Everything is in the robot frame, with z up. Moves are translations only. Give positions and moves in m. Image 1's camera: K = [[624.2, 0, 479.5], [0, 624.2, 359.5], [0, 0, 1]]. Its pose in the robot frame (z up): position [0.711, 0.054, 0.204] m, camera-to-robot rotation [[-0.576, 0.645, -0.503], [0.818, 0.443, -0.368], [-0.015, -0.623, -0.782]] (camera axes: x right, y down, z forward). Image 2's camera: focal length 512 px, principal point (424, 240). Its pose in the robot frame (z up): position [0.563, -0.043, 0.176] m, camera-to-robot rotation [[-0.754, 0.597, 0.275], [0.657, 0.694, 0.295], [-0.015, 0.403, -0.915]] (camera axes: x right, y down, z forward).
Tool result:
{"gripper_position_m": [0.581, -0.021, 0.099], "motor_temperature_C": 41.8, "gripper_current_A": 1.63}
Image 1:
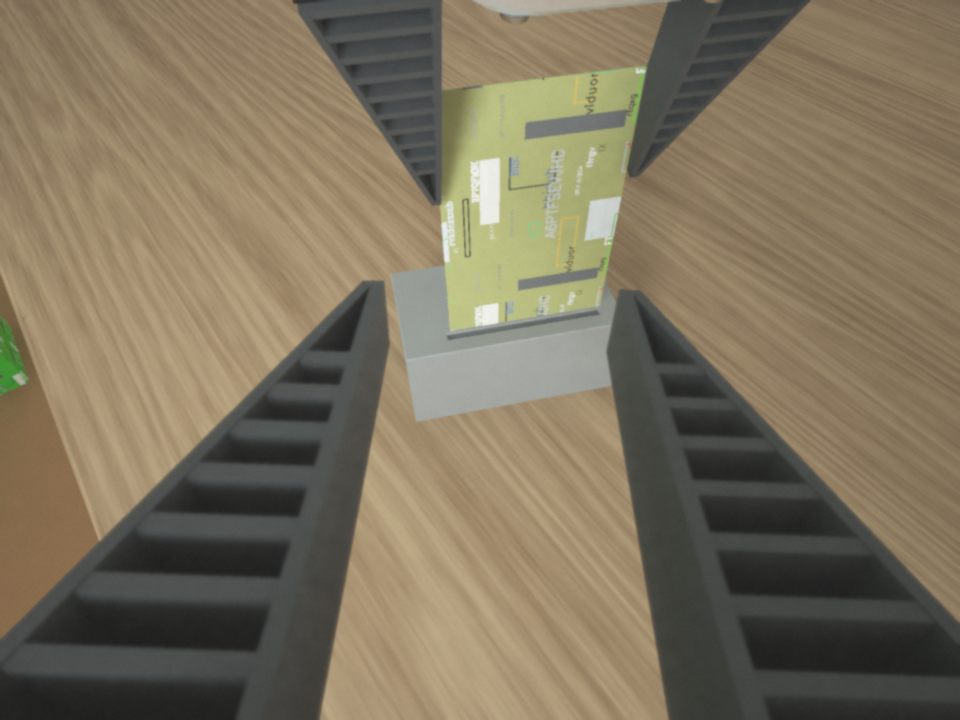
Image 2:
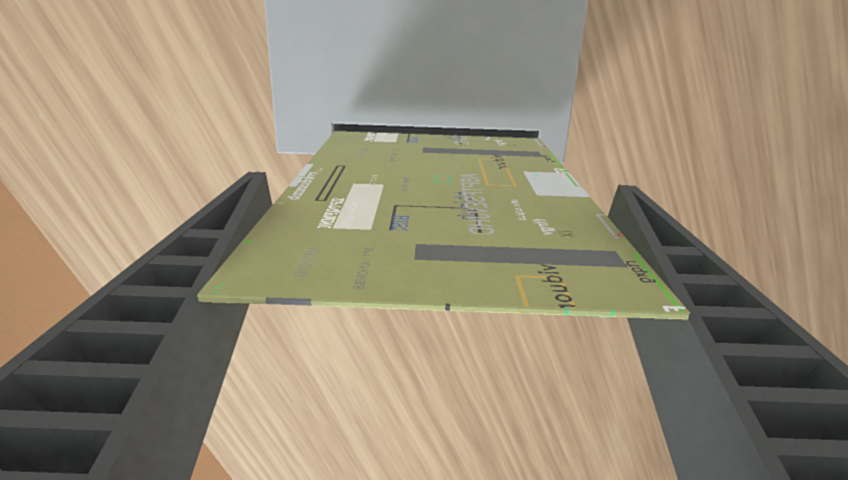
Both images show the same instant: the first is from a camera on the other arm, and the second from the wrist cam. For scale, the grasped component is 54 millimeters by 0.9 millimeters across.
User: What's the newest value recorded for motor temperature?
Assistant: 41.8 C
